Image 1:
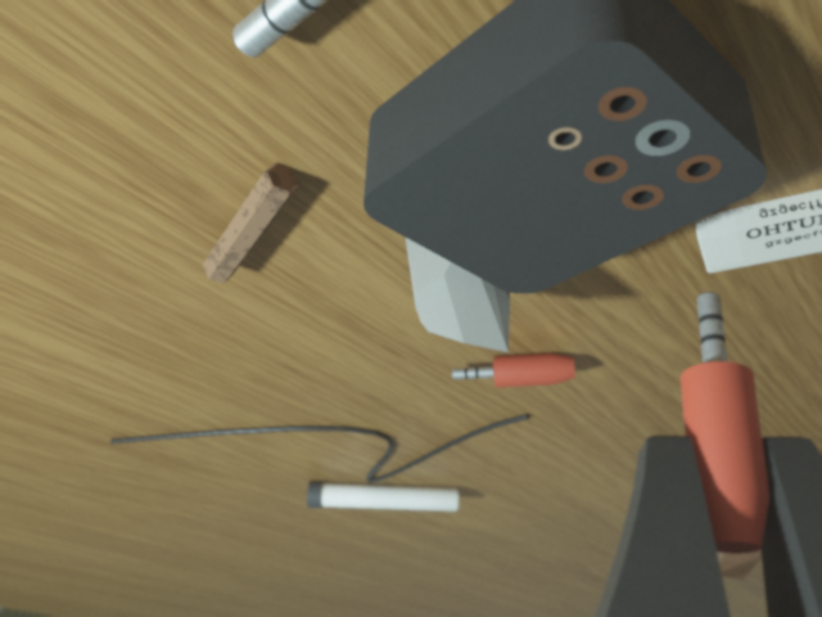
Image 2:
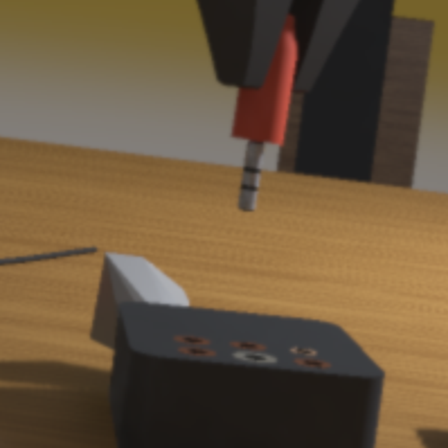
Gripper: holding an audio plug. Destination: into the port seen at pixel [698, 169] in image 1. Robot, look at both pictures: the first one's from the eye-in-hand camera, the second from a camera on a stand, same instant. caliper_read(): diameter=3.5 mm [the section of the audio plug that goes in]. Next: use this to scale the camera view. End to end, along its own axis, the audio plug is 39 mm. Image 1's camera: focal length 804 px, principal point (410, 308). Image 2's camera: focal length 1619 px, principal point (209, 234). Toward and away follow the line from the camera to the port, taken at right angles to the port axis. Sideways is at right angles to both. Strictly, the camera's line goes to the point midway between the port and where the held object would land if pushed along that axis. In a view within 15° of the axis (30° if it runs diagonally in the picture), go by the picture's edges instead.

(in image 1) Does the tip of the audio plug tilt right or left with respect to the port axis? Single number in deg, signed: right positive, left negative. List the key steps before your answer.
Tip at (708, 295)
30 mm back along its center line: (727, 480)
If it were straight, that would be at (740, 481)
The difference has a component of 12.2 px left
At about 7.64 px/mm, that's 12.2 / 7.64 = 1.6 mm
Its tail end leans asin(1.6 / 30) = 3° that way, so its tip points right
So: 3
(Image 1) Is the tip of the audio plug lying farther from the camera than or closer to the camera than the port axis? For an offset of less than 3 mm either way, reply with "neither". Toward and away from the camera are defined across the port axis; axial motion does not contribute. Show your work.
Image 1: tip at (708, 295), port at (698, 169)
Image 2: tip at (245, 211), port at (197, 351)
Let g be the gap along the axis, d the offset away from image 1's camera, and s the offset to the right in image 1
s ≈ -1.9 mm
In image 1 it looks 19.7 mm out along the axis: 0.79 g + 0.61 d = 19.7
In image 2 it looks 6.1 mm across the axis (right is positive): -0.95 d - 0.32 s = 6.1
Solving: g = 29.4 mm, d = -5.8 mm
So: Closer
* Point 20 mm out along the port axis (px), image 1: (715, 262)
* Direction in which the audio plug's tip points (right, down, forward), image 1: [0.09, -0.87, 0.48]
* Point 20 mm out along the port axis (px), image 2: (209, 253)
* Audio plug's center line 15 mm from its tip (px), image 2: (257, 135)
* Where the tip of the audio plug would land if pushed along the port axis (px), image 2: (227, 355)
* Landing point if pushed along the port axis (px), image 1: (684, 151)
